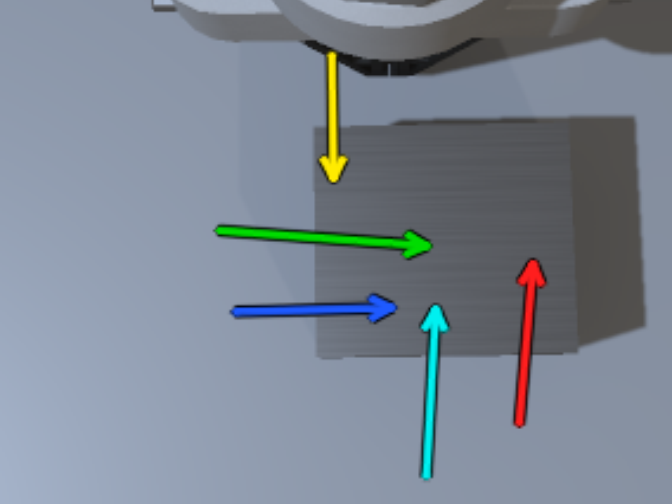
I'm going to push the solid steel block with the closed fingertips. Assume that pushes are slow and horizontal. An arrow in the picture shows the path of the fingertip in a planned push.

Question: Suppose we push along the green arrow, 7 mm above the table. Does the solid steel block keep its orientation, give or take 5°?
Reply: Yes.

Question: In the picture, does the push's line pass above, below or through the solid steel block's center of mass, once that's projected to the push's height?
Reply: Through it

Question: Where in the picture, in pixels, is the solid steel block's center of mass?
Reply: [440, 245]
